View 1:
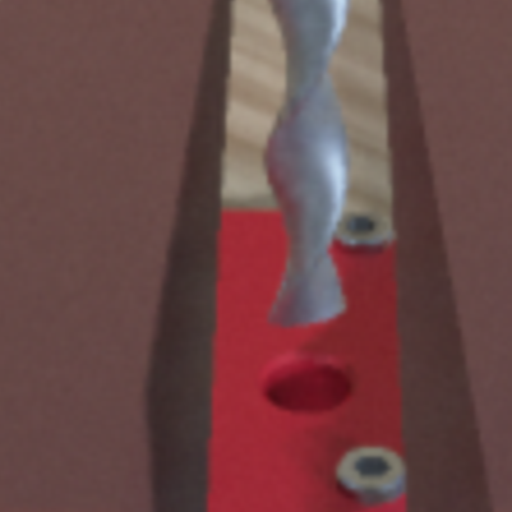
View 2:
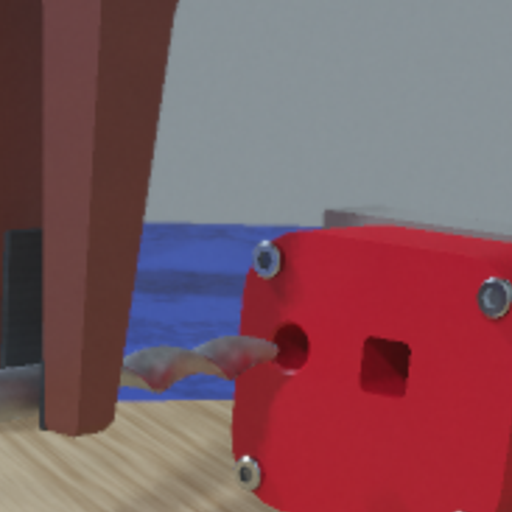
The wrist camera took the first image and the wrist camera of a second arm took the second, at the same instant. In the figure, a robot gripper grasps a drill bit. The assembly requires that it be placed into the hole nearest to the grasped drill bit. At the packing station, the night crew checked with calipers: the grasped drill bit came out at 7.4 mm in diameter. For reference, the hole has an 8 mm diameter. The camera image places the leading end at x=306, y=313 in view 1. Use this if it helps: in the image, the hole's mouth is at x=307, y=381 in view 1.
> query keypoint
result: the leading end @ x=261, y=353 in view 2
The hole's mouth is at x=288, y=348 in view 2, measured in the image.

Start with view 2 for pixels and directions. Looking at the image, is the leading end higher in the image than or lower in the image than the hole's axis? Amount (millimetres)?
0 mm
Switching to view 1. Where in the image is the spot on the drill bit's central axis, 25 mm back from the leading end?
x=306, y=74
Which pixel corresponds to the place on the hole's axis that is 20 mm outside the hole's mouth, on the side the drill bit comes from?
x=307, y=203
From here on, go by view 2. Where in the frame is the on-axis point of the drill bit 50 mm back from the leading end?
x=56, y=386
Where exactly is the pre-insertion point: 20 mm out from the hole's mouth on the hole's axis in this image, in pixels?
x=216, y=360
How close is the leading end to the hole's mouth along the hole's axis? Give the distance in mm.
8 mm
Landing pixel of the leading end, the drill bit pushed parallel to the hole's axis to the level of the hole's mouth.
x=289, y=348
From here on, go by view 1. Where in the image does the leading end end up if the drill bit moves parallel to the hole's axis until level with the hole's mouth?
x=306, y=381
